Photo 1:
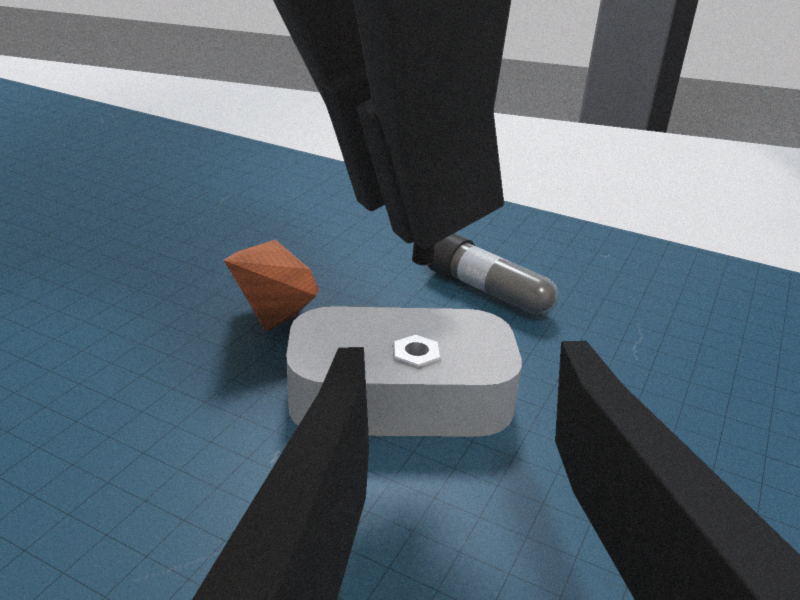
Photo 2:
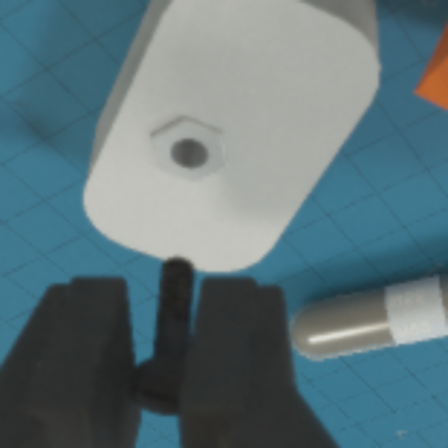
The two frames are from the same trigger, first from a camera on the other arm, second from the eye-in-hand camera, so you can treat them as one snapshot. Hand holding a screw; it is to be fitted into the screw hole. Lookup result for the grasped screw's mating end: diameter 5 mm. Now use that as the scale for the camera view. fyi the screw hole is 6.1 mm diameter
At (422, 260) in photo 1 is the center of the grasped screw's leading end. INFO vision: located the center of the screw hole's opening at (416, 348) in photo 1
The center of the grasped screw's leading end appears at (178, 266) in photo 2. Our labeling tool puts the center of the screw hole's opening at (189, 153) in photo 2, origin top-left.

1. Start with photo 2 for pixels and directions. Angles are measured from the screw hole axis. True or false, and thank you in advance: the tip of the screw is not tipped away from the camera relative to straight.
True

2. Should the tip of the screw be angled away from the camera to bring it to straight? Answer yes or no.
yes

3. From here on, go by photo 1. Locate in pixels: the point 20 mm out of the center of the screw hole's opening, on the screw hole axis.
(422, 277)

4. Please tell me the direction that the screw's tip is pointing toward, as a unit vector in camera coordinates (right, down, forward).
[-0.08, 0.86, 0.50]

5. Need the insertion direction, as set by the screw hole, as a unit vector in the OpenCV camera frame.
[-0.05, 0.85, 0.52]

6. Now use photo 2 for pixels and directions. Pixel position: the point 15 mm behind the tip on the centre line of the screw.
(171, 351)

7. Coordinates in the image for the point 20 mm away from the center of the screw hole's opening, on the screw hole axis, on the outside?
(180, 245)

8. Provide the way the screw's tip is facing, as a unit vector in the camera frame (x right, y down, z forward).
[-0.02, -0.82, 0.57]

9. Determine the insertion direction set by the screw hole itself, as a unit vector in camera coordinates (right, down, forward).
[-0.01, -0.80, 0.61]

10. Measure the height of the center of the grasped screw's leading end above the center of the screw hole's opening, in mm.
24.4

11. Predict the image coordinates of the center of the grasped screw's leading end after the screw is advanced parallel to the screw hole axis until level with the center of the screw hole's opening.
(190, 152)

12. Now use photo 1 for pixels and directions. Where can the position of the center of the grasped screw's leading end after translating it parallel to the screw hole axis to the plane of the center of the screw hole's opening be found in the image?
(415, 348)
